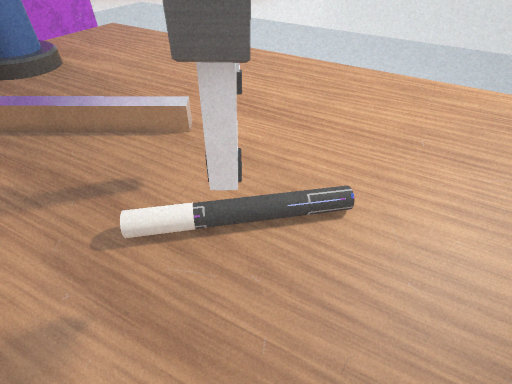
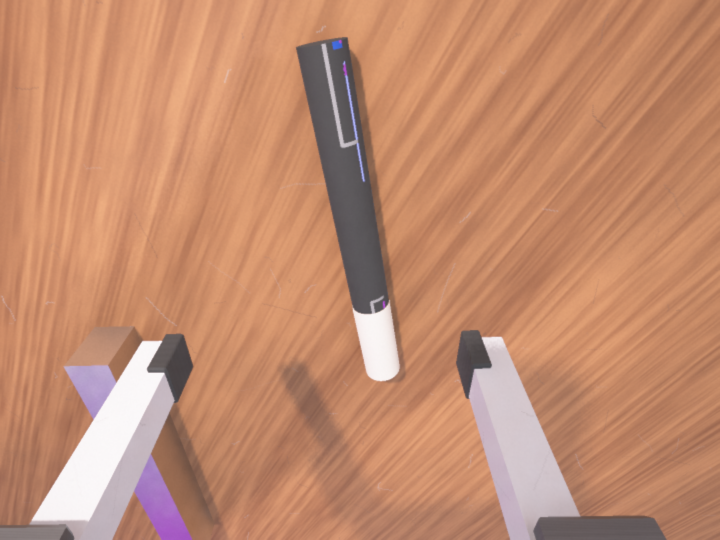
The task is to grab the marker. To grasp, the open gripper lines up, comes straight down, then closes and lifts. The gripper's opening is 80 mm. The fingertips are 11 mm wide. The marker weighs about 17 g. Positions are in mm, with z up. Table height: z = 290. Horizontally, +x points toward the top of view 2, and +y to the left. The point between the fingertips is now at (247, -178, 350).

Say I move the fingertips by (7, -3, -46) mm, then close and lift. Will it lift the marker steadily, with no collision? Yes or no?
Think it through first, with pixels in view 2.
Open fingertips: (232, 250) and (442, 248)
Their height above the table: 13 mm
Way in: clear.
The fingers overlap it by 3 mm from their tips.
They meet a corner or a slope.
That's too steep for friction to hold.
Answer: No
